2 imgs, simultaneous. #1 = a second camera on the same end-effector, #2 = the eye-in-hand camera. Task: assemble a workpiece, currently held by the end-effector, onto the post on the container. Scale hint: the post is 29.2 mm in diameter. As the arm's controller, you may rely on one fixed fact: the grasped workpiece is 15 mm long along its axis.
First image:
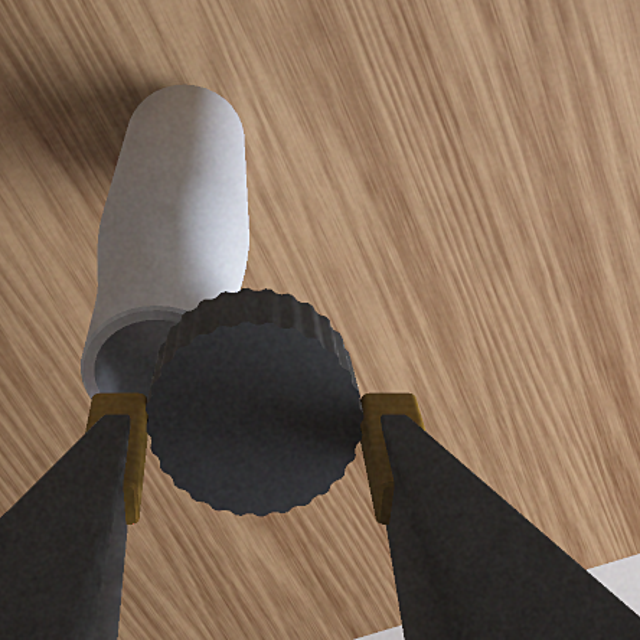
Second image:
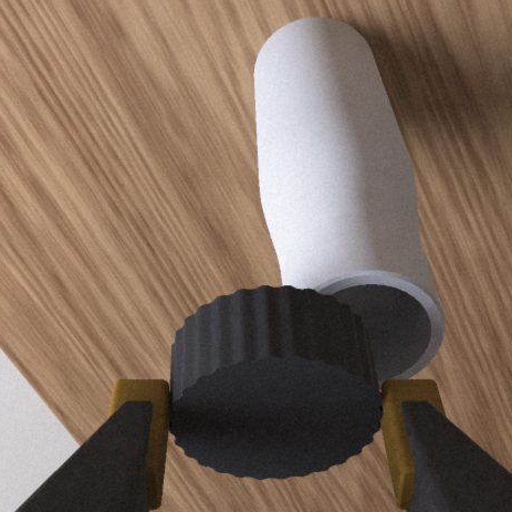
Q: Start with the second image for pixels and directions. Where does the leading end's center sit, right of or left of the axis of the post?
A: Left
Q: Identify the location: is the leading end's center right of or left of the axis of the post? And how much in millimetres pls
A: 18 mm left
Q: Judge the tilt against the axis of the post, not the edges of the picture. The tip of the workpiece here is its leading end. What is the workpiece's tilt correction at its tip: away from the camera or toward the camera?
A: The tip needs 9.9° away from the camera.
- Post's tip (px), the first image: (158, 373)
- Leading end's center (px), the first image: (253, 380)
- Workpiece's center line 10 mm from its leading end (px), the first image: (253, 408)
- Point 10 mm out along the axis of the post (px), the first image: (154, 408)
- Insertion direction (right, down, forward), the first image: [0.01, -0.43, 0.90]
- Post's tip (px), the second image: (366, 335)
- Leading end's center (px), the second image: (271, 352)
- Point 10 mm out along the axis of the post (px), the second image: (373, 374)
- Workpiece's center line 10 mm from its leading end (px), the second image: (274, 399)
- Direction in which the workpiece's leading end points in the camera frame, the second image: [-0.03, -0.66, 0.75]
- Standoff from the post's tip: 3 mm
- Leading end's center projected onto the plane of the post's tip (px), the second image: (270, 340)
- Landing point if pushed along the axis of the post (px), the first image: (252, 369)
